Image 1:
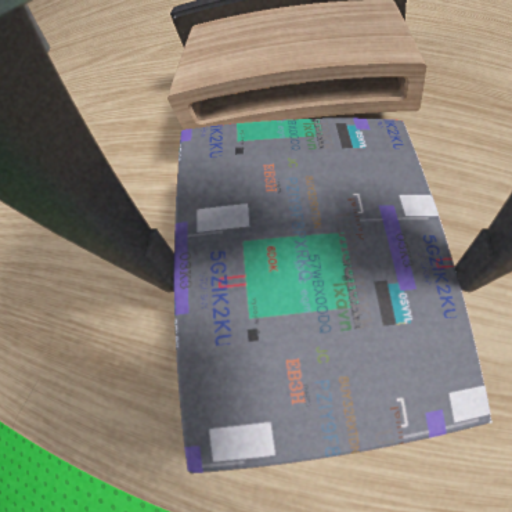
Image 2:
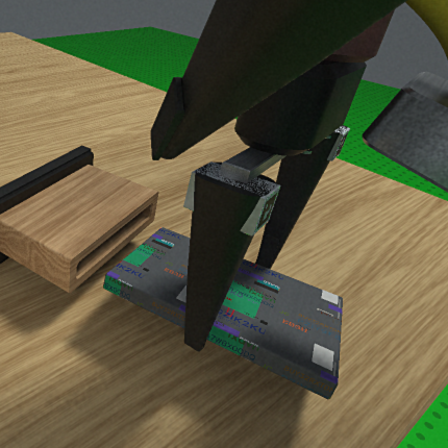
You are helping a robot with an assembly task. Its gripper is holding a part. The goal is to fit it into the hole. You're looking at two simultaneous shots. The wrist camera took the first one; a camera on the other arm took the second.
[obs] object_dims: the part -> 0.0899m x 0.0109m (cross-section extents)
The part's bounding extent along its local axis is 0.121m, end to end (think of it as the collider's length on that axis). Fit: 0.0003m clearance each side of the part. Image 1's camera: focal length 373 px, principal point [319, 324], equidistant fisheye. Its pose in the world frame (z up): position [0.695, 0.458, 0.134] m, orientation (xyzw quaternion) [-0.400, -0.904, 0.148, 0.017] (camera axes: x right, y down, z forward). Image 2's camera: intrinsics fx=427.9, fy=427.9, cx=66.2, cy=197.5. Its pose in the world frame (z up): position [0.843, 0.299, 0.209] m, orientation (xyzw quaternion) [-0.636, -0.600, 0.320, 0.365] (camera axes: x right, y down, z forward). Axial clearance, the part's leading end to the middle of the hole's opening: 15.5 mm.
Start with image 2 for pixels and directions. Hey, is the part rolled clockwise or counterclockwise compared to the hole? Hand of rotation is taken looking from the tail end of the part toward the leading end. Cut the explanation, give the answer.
clockwise
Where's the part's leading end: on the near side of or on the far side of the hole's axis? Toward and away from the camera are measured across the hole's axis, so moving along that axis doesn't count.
far side
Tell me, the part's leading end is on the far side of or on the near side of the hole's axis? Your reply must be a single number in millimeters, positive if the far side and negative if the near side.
2
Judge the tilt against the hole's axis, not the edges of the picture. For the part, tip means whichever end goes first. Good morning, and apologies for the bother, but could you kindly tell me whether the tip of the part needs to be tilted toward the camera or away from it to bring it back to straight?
Away
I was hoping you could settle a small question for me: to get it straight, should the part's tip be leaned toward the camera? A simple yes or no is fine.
No
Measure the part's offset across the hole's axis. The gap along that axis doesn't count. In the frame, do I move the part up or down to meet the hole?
up
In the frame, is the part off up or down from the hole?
down
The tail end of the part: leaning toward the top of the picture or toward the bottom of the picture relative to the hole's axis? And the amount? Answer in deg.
up, 3 degrees
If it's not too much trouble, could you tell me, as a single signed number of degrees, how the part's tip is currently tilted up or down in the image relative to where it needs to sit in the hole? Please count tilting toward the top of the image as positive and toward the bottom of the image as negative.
-3°
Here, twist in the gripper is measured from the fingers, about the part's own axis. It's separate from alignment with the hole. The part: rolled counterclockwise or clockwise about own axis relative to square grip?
clockwise
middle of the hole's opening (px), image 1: [297, 95]
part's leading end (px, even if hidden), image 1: [294, 127]
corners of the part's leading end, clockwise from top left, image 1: [181, 130], [402, 120], [396, 135], [185, 146]
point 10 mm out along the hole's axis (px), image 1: [297, 110]
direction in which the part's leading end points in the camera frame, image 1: [-0.15, -0.95, 0.28]
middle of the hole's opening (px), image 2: [118, 237]
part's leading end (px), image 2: [135, 253]
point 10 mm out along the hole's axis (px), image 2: [130, 243]
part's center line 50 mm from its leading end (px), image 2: [208, 285]
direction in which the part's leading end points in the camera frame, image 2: [-0.83, -0.33, 0.46]
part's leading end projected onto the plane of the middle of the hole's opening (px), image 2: [116, 244]
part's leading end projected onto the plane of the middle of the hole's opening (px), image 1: [294, 104]
